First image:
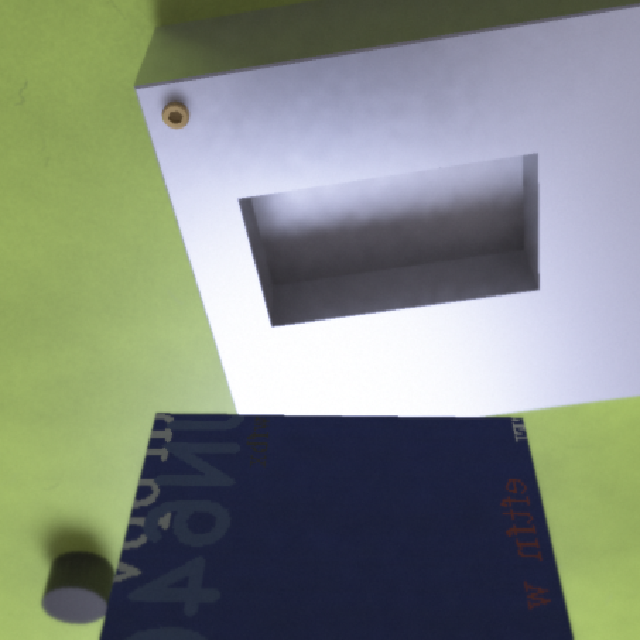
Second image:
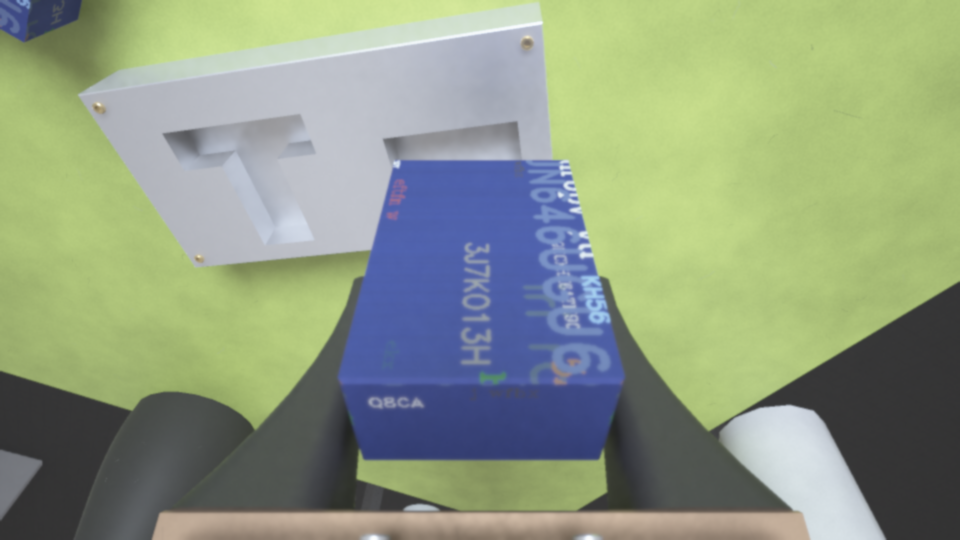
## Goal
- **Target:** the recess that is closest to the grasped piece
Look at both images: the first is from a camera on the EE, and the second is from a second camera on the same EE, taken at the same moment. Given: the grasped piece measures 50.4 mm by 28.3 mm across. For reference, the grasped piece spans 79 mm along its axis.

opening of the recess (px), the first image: [395, 246]
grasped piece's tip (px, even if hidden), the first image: [338, 479]
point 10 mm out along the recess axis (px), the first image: [400, 279]
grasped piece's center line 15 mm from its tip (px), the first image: [337, 565]
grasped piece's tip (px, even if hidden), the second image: [481, 199]
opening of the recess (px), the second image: [456, 164]
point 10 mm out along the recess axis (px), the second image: [454, 178]
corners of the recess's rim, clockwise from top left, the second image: [382, 138], [517, 121], [525, 189], [402, 203]
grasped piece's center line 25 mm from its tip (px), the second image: [481, 250]
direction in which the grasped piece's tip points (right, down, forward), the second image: [0.00, -0.66, 0.75]
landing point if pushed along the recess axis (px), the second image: [486, 136]
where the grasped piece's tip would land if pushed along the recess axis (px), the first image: [329, 300]
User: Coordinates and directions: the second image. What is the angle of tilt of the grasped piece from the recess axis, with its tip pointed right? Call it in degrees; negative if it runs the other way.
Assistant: -3
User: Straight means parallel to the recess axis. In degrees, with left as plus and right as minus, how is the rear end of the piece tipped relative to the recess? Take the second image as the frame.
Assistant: -3°
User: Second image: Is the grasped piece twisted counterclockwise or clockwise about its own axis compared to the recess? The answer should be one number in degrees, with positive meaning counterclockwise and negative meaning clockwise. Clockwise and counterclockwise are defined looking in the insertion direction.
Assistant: -9
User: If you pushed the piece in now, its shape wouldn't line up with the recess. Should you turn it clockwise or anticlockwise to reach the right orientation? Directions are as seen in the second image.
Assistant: Turn it anticlockwise.
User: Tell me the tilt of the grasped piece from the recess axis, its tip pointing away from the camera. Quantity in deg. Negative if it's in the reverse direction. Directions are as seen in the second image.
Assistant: 0
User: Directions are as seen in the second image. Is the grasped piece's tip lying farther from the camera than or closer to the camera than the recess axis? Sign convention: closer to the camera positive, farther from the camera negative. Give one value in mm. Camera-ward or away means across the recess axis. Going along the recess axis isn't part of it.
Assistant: 13.4
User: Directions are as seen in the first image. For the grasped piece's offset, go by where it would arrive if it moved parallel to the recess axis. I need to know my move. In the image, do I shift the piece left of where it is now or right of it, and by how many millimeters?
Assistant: Right of it, 13.0 mm
